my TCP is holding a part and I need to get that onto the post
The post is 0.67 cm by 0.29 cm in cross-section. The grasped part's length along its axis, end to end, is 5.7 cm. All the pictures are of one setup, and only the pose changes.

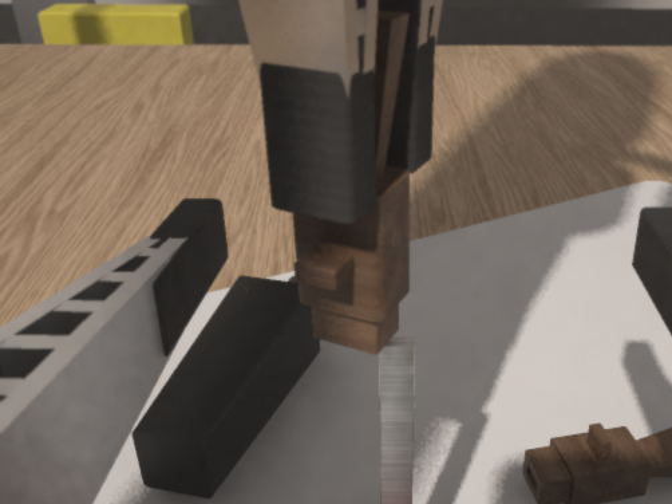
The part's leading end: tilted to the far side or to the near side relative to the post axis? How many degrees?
0°
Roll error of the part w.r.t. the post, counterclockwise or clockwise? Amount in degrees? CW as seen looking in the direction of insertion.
clockwise, 25°
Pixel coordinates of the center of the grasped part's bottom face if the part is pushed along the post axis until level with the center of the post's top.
[357, 341]

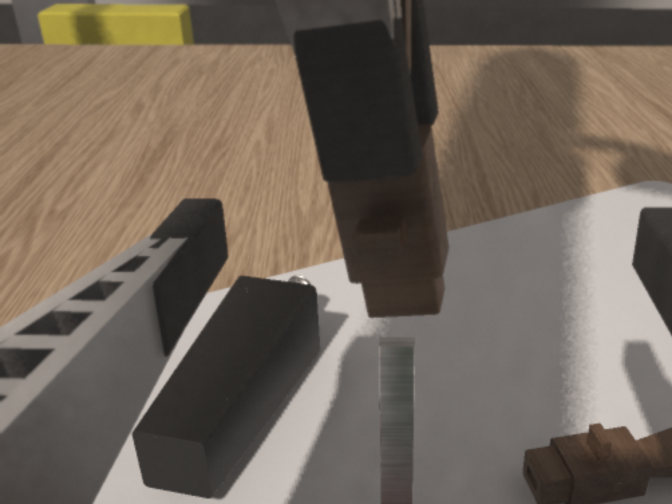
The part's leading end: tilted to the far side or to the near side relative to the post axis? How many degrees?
near side, 2°
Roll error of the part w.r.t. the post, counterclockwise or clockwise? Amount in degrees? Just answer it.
clockwise, 9°
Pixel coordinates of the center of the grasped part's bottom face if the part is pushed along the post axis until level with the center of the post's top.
[407, 336]

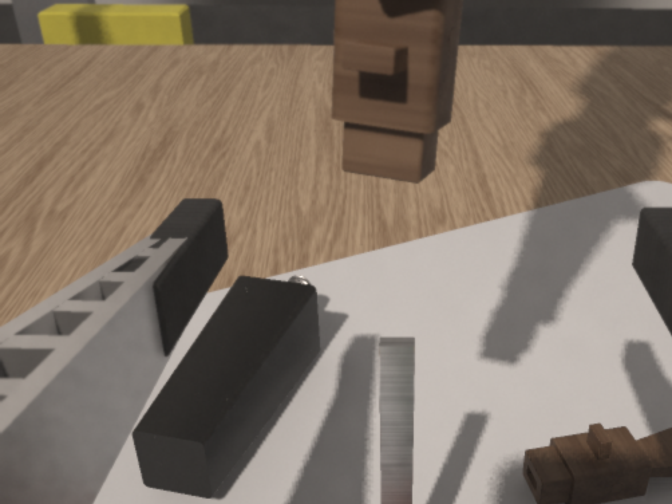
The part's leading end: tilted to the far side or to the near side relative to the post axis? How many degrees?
near side, 7°
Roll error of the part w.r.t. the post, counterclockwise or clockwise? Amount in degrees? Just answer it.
clockwise, 18°
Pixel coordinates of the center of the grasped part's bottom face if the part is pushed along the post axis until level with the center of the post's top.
[389, 341]

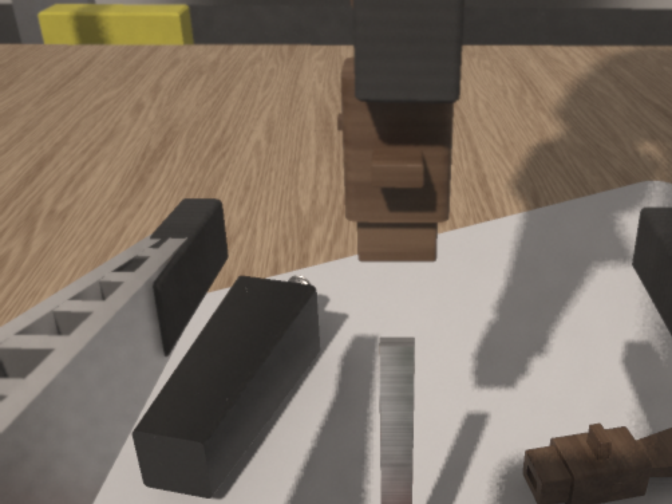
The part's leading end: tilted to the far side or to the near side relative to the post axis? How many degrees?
0°
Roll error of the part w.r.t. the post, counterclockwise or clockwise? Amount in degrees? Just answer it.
0°
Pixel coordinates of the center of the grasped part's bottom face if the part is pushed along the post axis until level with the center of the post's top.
[397, 341]

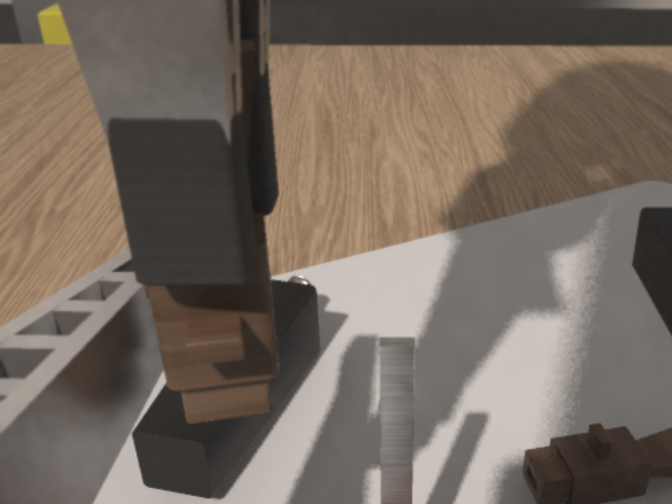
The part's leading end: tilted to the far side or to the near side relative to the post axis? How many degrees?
0°
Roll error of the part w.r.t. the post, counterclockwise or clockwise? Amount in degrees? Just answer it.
counterclockwise, 12°
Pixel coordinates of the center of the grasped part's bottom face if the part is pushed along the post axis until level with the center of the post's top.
[229, 401]

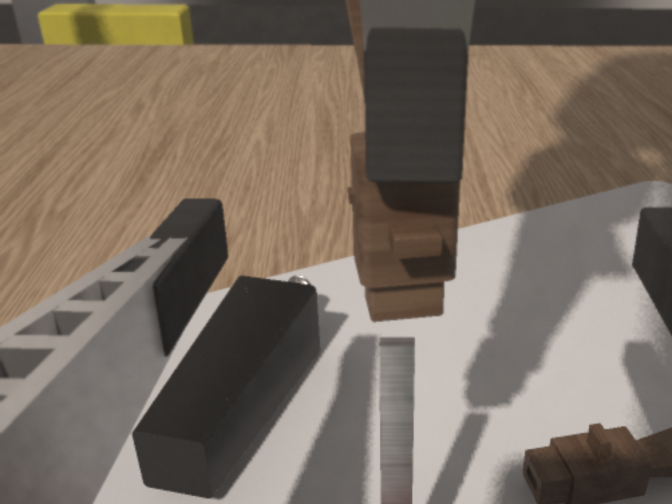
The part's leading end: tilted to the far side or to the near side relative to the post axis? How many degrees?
0°
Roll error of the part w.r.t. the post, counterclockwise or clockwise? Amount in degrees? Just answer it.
counterclockwise, 10°
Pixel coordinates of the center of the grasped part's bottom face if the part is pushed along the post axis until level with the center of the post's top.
[403, 336]

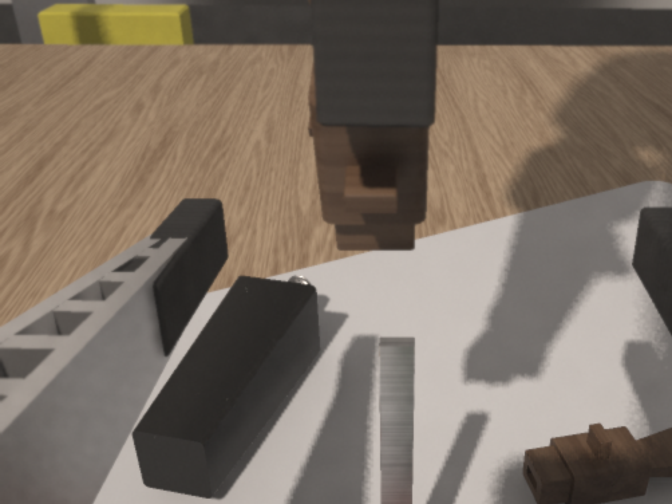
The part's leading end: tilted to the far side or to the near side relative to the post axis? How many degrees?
far side, 19°
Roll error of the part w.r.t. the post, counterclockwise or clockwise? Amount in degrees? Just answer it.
0°
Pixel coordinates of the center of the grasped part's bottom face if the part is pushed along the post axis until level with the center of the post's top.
[377, 334]

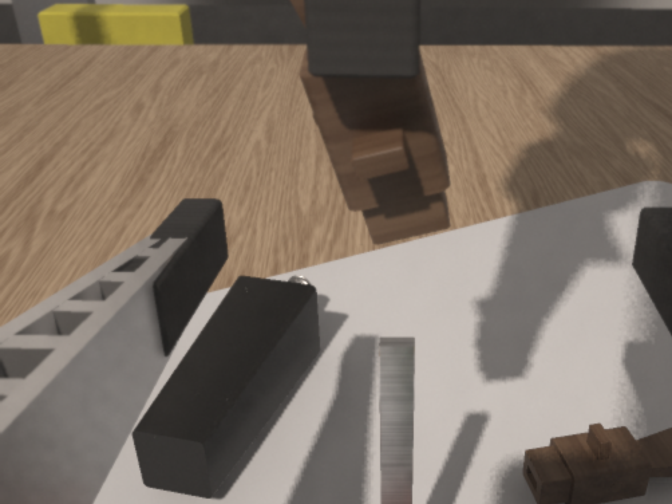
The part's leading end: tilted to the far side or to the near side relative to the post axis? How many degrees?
far side, 8°
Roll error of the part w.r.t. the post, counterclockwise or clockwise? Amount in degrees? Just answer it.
0°
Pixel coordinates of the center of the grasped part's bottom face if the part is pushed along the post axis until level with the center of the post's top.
[409, 341]
